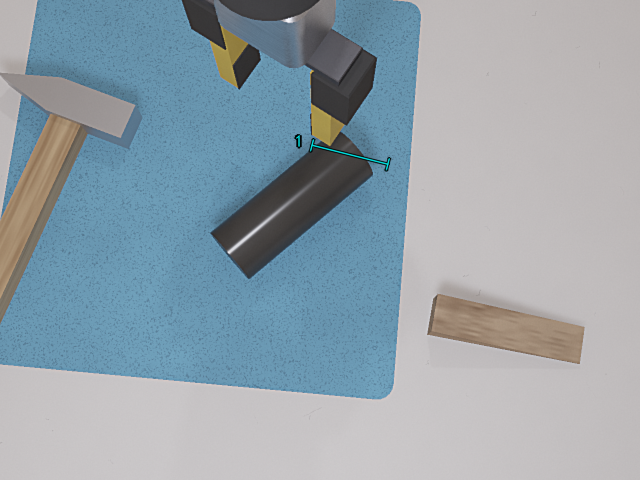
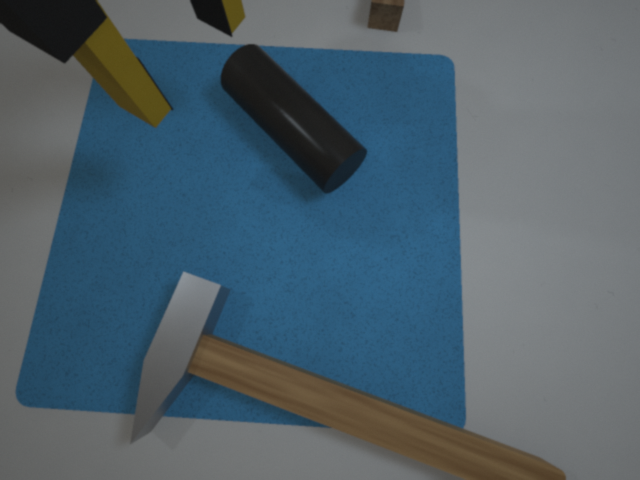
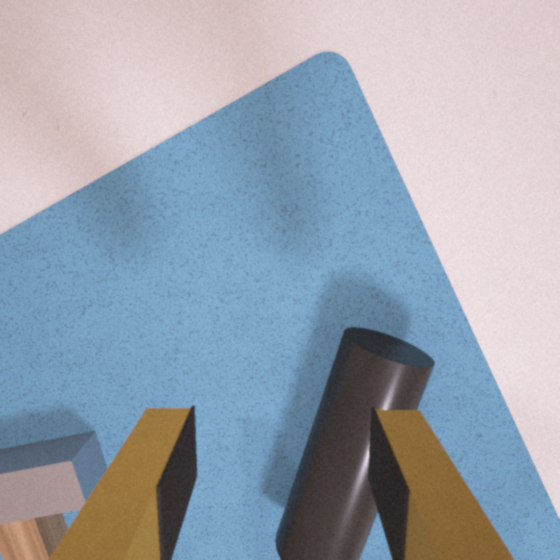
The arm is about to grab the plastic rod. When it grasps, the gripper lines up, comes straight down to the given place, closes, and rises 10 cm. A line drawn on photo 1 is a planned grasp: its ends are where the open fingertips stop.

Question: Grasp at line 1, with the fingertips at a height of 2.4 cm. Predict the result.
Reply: A finger hits the plastic rod on the way in.

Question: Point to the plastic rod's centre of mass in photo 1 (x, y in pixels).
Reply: [292, 204]
